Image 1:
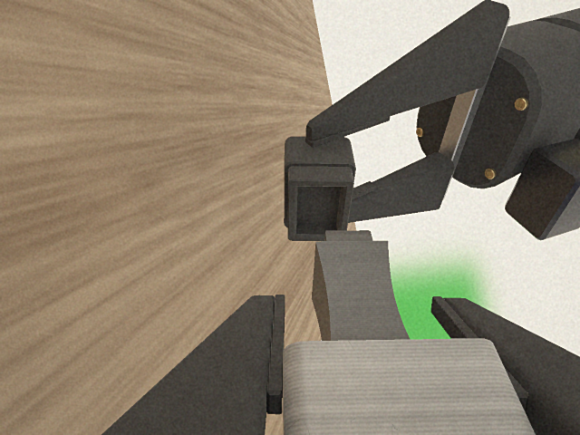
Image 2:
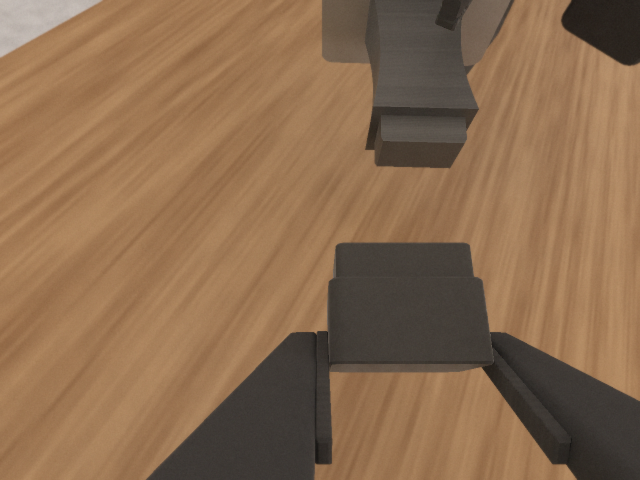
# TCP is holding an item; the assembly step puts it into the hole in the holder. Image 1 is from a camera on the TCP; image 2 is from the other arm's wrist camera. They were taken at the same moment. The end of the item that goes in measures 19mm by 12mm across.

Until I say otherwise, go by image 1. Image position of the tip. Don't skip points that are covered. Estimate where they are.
(343, 253)
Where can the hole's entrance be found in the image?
(318, 213)
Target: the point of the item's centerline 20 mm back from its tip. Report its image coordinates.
(354, 313)
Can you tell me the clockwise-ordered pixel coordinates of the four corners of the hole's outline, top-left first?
(297, 187), (344, 188), (337, 236), (296, 235)
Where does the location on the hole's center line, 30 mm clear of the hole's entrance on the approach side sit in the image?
(323, 285)
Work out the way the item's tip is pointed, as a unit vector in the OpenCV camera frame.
[-0.02, -0.66, 0.75]
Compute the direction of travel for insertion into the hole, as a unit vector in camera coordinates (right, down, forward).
[0.01, -0.68, 0.73]
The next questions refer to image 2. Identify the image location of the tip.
(418, 155)
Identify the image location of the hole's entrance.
(395, 258)
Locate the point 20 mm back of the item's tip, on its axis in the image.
(414, 84)
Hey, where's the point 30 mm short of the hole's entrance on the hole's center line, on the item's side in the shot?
(388, 144)
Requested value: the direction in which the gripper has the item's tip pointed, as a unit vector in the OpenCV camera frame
[-0.03, 0.95, -0.33]
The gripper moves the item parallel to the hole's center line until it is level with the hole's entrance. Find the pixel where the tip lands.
(427, 249)
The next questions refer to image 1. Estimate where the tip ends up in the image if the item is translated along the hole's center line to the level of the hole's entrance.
(337, 200)
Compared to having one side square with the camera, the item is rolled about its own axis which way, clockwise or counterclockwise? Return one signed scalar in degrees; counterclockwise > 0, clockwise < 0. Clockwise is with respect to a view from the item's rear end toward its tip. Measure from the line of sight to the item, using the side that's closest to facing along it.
-13
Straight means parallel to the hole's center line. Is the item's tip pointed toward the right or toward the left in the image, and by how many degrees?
Toward the left, 2°
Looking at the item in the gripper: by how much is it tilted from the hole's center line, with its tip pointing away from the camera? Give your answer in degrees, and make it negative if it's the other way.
1
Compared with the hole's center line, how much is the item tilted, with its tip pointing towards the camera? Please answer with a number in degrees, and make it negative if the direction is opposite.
-1
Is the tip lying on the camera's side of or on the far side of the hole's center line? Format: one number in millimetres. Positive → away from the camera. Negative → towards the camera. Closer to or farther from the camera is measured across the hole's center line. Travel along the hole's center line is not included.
-5.0
